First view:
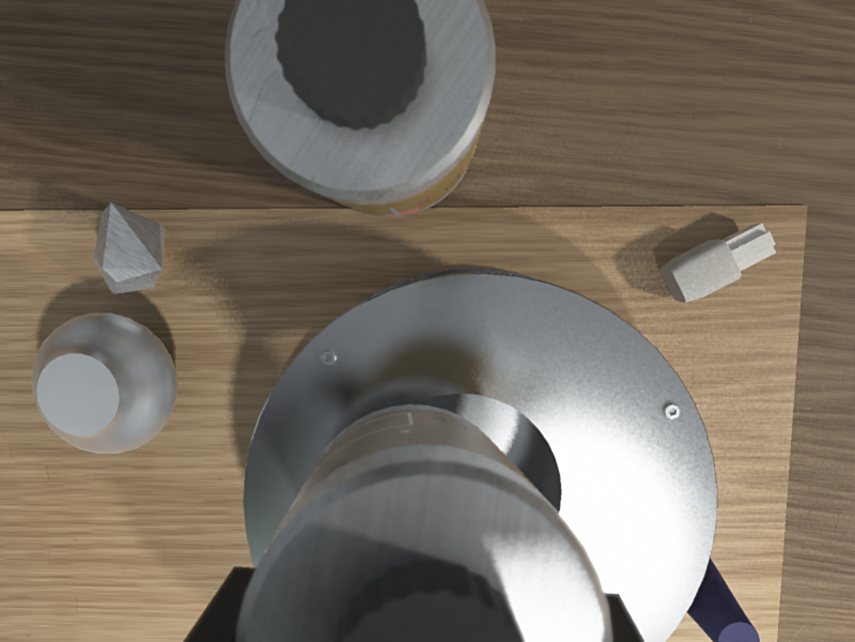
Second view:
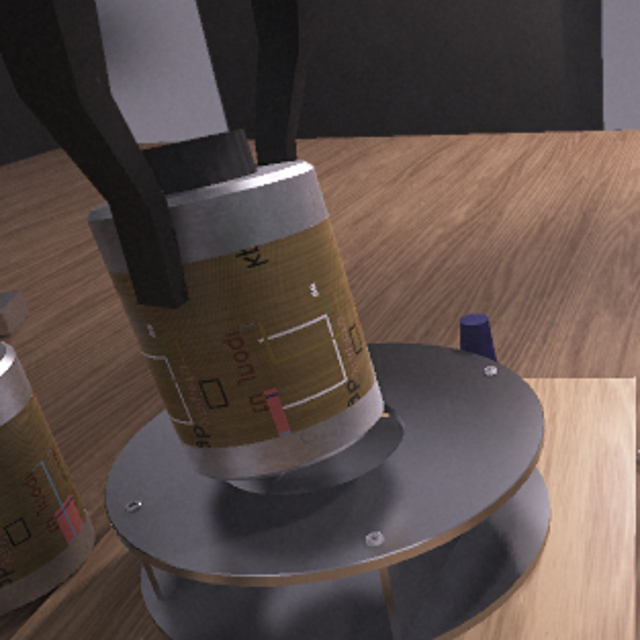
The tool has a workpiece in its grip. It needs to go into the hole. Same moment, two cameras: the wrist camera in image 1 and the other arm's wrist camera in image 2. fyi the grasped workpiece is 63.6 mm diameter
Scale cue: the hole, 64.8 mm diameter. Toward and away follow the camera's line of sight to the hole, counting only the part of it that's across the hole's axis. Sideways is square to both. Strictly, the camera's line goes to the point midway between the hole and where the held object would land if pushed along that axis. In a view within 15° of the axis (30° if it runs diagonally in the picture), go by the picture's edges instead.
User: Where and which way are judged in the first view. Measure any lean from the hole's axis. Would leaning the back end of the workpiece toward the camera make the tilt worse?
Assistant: Yes
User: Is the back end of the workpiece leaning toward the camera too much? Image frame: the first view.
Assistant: Yes
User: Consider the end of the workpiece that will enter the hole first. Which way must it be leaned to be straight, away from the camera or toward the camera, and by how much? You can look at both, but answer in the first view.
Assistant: Toward the camera, 8°
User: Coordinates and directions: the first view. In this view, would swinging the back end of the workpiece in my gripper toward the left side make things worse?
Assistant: No
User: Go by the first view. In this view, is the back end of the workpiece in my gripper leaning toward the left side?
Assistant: No
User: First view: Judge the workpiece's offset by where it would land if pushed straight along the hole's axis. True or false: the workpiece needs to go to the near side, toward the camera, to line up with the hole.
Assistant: True
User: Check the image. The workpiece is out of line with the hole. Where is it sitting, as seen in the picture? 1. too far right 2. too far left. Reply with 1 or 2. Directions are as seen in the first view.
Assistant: 2
